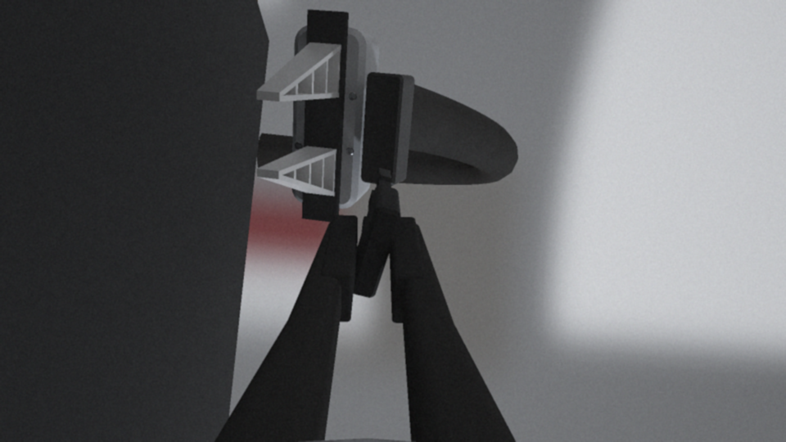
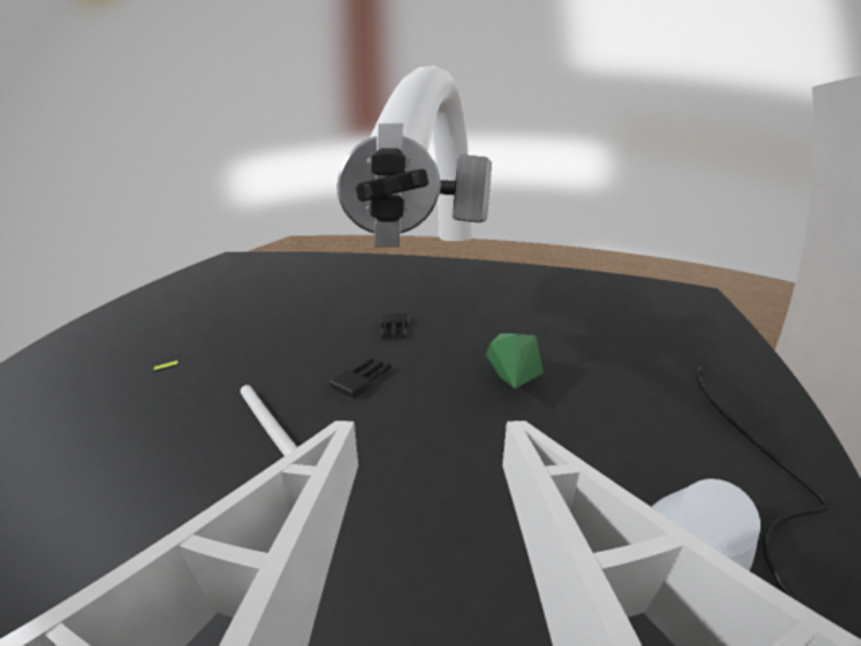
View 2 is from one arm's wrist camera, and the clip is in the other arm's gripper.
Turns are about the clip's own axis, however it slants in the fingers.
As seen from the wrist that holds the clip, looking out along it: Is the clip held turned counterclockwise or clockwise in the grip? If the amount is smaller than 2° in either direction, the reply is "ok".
Clockwise
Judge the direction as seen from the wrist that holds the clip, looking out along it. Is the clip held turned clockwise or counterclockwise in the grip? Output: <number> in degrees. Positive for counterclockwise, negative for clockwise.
-14
